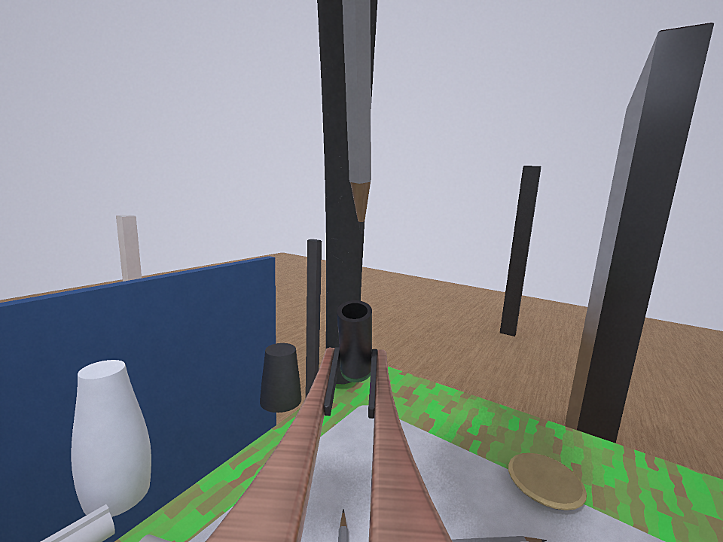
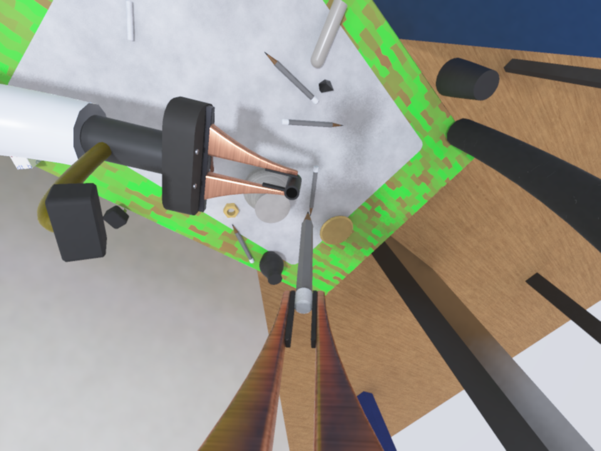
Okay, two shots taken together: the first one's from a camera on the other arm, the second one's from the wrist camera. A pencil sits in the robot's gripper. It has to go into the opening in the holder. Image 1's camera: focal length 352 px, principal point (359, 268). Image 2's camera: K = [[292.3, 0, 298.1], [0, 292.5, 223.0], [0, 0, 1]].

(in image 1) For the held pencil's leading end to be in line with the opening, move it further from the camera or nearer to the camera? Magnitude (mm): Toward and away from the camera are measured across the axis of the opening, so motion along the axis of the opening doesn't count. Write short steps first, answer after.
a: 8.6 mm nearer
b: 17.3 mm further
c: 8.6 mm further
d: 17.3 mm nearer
Image 1: leading end at (361, 233), opening at (354, 310)
Image 2: leading end at (308, 212), opening at (291, 192)
Let g be the gap along the axis, d the offset away from image 1's camera, and s the offset to the right in image 1
s ≈ 3.7 mm
In image 1 it looks 32.3 mm out along the axis: 0.79 g + 0.62 d - 0.01 s = 32.3
In image 2 it looks 17.6 mm across the axis (right is positive): 1.0 d + 0.09 s = 17.6
Solving: g = 27.4 mm, d = 17.3 mm
Answer: d
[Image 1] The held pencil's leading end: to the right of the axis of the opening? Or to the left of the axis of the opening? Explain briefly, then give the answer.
Leading end at (361, 233), opening at (354, 310)
Gap along the axis ≈ 27.5 mm
Pushed straight in, it lands at (362, 287)
Its miss has a component of 8.4 px to the right
Scale that way ≈ 2.28 px/mm
Offset = 8.4 / 2.28 = 3.7 mm
Answer: right
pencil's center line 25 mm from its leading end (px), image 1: (360, 173)
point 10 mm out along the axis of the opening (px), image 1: (354, 291)
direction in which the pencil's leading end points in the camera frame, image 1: [0.02, 0.87, 0.50]
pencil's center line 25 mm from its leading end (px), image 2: (307, 225)
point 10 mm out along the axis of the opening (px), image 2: (290, 197)
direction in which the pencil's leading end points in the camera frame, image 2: [0.05, -0.47, 0.88]
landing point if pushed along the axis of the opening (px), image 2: (309, 199)
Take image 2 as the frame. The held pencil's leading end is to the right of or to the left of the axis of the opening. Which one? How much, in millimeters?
17.4 mm right
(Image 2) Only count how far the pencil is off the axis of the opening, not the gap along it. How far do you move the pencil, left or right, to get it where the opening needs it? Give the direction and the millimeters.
17.4 mm left
